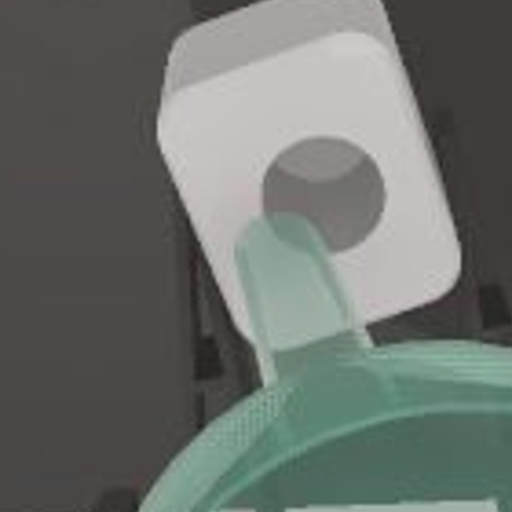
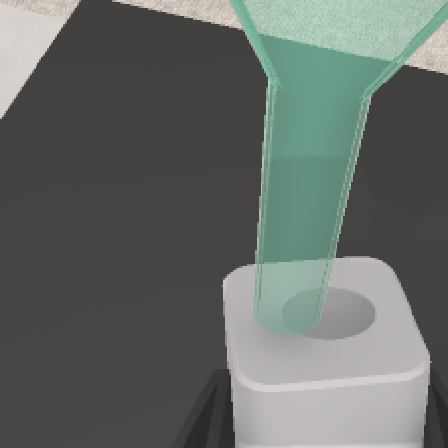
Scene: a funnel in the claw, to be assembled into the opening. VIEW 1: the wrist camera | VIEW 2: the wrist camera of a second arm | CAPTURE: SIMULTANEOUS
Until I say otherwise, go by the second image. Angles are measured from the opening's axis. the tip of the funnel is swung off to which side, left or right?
left

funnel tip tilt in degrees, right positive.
-8

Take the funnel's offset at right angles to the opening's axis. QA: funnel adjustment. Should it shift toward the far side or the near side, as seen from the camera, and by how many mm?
Far side, 4.8 mm

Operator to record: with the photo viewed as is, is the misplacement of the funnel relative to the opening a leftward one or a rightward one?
Leftward

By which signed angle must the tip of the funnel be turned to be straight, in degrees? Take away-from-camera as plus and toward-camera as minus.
-6°
